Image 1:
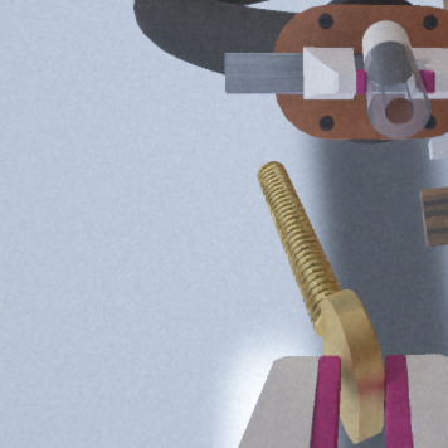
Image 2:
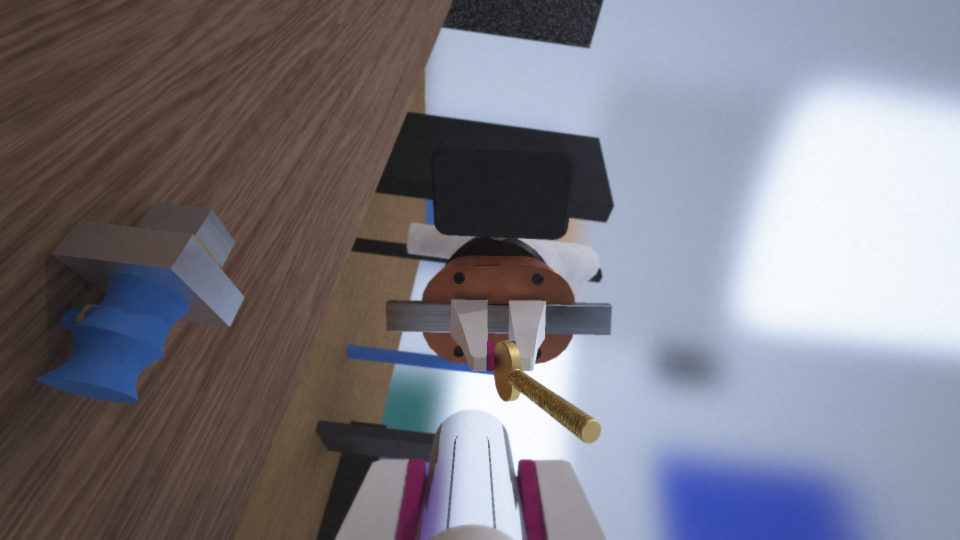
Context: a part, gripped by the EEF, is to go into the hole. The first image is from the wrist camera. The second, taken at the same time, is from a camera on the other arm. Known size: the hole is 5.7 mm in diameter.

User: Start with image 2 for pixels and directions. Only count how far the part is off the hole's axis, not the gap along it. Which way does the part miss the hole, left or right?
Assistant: right

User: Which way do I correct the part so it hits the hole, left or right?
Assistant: left

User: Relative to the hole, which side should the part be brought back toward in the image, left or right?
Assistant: Left

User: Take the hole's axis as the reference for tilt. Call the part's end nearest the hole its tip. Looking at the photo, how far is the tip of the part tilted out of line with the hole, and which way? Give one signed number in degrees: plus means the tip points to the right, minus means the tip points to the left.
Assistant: 20°

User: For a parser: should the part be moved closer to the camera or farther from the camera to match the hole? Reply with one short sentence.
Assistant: It should be moved closer to the camera.
